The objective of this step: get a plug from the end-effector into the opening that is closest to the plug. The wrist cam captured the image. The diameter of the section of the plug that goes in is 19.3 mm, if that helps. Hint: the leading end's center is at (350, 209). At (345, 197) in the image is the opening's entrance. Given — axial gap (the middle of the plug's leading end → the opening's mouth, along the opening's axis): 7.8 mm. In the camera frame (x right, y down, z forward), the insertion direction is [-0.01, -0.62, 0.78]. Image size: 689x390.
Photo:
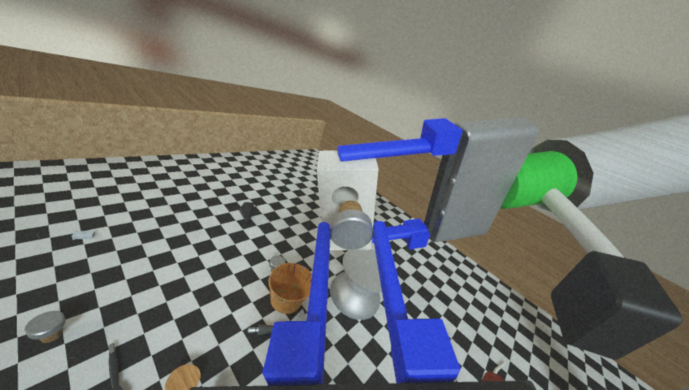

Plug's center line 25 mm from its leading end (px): (351, 233)
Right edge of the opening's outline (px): (358, 196)
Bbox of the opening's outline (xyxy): [331, 186, 358, 207]
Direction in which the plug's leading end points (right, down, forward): [-0.01, -0.57, 0.82]
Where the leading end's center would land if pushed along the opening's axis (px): (350, 202)
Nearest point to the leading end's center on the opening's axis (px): (345, 204)

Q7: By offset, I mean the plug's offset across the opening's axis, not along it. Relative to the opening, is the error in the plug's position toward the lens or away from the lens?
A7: Away from the lens

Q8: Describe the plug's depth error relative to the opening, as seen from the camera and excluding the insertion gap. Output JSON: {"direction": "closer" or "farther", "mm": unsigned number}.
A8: {"direction": "farther", "mm": 4.9}
